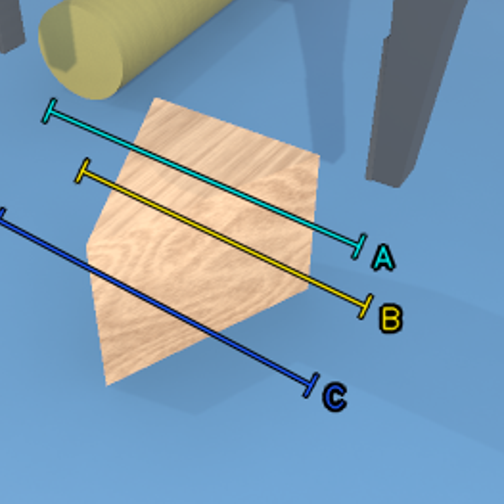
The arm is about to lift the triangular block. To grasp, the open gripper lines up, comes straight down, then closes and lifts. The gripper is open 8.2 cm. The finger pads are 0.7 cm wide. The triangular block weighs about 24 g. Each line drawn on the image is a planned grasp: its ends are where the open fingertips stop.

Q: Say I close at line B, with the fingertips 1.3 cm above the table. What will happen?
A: It's held firmly, and lifts cleanly.
